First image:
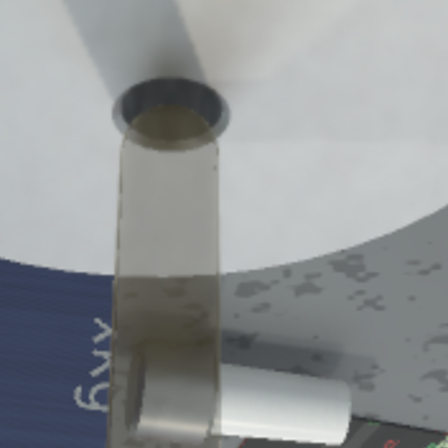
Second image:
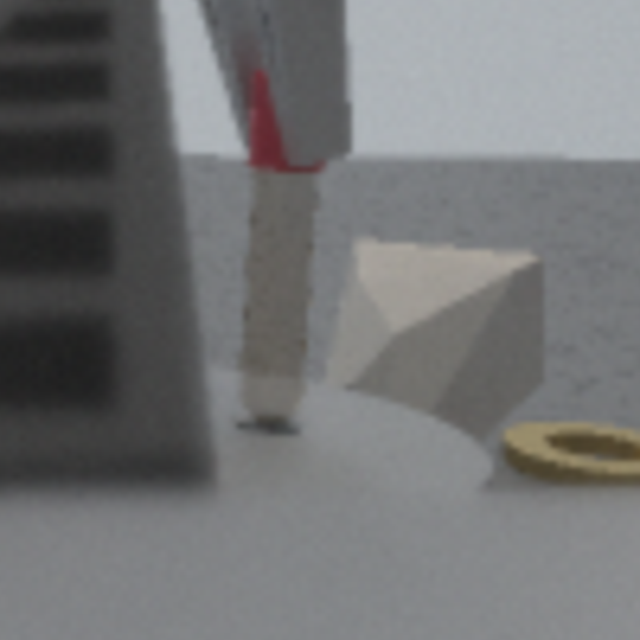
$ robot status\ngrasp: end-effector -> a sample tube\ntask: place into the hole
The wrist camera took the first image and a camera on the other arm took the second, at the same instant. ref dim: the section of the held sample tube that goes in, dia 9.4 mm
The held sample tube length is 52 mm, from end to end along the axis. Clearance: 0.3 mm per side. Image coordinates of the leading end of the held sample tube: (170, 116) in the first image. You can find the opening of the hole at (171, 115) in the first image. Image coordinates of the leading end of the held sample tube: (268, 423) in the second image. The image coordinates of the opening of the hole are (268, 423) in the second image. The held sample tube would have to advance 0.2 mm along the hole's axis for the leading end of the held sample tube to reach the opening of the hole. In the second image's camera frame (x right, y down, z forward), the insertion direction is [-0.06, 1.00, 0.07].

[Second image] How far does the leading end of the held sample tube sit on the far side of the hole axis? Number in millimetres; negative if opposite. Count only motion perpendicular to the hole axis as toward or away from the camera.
0
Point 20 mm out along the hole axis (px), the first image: (167, 290)
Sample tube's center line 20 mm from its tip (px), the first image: (166, 291)
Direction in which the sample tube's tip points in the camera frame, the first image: [0.06, -0.79, 0.61]
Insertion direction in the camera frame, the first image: [0.06, -0.79, 0.61]
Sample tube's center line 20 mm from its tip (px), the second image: (277, 291)
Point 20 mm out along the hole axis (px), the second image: (277, 292)
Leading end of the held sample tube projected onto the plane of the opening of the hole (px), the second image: (268, 424)
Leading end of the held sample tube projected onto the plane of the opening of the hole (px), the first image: (170, 115)
